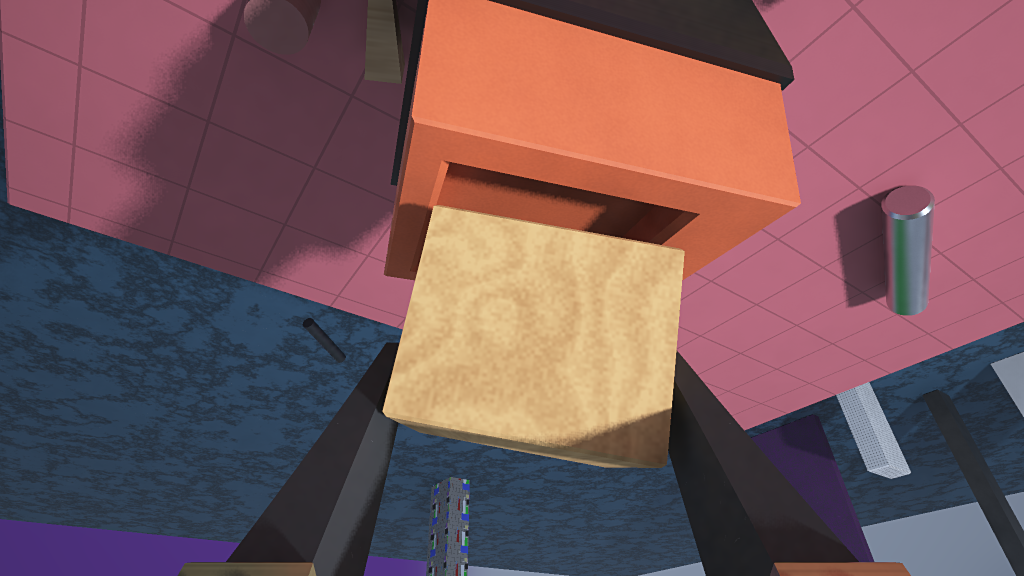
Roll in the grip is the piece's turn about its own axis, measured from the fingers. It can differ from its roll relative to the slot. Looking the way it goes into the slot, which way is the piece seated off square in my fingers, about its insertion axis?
Clockwise

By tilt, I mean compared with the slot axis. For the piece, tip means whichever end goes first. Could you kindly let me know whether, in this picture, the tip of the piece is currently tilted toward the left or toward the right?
The tip is tilted toward the right.

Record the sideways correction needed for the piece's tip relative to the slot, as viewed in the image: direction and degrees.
Left, 7.4°

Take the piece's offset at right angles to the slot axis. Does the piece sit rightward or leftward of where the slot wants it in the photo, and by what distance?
Rightward, 3.3 mm

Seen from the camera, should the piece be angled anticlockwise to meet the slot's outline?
No

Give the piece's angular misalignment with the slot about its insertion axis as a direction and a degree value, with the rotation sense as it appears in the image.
anticlockwise 13.4 deg

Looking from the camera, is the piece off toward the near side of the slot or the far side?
Far side

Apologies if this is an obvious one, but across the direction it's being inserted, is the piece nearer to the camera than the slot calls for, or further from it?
further

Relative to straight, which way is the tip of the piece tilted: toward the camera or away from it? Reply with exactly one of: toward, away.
toward

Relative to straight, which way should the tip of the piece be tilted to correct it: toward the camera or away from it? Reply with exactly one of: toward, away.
away

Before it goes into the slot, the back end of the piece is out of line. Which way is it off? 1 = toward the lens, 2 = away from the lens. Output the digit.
2
